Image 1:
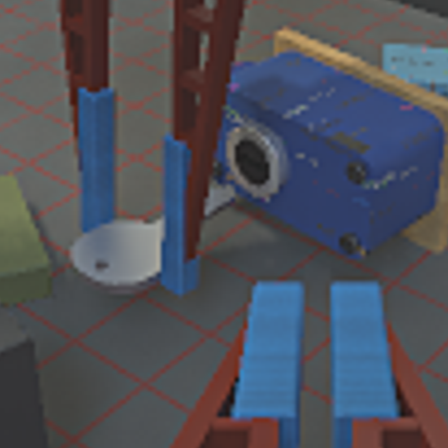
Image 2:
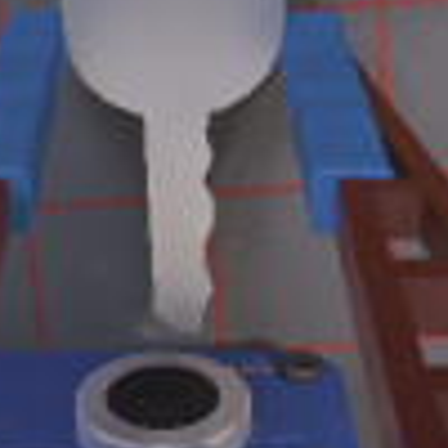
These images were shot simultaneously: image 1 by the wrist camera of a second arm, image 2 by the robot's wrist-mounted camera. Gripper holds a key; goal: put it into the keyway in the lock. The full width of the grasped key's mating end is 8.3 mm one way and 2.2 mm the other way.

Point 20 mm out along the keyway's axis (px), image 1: [200, 189]
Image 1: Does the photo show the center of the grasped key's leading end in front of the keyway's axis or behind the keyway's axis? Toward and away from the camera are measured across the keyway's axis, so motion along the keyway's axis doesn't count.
Behind
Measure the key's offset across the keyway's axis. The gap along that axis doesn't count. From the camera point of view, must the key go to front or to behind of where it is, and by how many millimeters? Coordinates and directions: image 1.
To front, 8.2 mm
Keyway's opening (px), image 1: [252, 162]
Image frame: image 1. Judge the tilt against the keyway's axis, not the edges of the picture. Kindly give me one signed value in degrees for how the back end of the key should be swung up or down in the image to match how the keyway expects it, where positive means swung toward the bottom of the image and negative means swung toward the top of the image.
-2°
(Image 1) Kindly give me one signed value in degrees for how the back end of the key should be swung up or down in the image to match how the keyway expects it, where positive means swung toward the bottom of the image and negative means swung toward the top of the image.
-2°
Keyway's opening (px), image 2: [162, 396]
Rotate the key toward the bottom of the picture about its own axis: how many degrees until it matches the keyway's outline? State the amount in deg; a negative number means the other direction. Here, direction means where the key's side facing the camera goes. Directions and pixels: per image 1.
0
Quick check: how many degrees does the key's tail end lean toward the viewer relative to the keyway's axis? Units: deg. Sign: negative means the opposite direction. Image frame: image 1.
1
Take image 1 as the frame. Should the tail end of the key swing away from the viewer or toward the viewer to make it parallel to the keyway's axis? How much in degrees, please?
1° away
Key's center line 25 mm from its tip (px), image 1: [170, 227]
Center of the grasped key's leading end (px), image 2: [188, 327]
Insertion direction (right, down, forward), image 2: [0.00, 0.96, 0.28]
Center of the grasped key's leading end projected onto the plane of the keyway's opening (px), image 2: [188, 359]
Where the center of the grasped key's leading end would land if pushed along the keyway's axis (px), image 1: [243, 183]
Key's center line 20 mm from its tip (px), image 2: [181, 183]
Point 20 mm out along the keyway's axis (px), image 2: [162, 248]
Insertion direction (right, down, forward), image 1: [0.66, -0.42, 0.62]
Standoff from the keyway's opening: 4.6 mm
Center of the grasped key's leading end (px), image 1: [232, 189]
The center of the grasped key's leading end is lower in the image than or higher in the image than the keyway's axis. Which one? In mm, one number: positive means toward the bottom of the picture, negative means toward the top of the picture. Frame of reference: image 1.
4.1
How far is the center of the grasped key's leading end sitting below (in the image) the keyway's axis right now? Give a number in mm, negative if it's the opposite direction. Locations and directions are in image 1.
4.1
